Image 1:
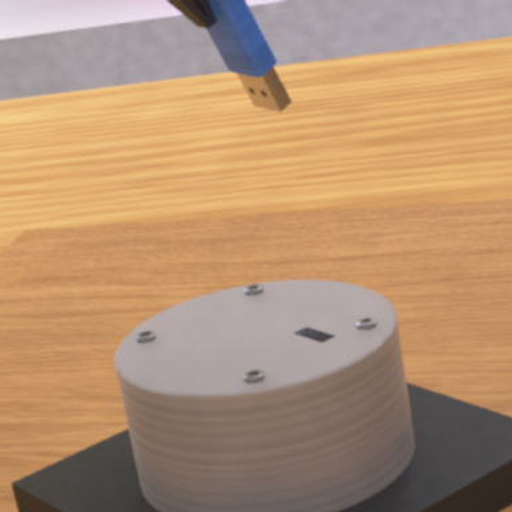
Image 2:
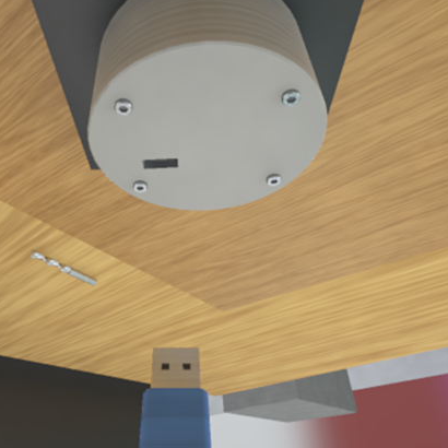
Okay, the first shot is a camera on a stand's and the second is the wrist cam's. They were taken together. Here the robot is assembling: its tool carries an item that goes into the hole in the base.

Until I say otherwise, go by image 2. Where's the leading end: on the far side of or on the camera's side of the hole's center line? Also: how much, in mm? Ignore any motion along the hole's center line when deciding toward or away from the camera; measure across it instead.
1.8 mm to the far side

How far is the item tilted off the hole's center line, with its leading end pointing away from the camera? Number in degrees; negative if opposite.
21

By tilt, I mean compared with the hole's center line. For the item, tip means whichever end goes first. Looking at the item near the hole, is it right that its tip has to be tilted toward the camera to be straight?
Yes

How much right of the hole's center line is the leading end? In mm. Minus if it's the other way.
4.5

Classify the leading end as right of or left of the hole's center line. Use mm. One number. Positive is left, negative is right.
-4.5

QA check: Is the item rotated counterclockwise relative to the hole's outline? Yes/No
No

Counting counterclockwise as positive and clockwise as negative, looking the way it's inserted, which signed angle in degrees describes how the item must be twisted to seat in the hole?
3°

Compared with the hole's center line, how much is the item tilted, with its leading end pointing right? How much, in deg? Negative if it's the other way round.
2
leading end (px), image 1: (273, 104)
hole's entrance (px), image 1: (314, 334)
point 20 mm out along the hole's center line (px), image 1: (303, 266)
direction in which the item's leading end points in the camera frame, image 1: [0.44, 0.73, 0.53]
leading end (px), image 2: (176, 352)
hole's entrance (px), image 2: (160, 163)
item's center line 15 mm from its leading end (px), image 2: (175, 408)
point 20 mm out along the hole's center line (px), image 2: (160, 210)
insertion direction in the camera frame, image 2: [-0.02, -0.79, 0.61]
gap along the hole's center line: 63.7 mm
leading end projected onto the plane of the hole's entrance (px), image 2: (173, 166)
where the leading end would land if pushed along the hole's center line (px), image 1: (309, 328)
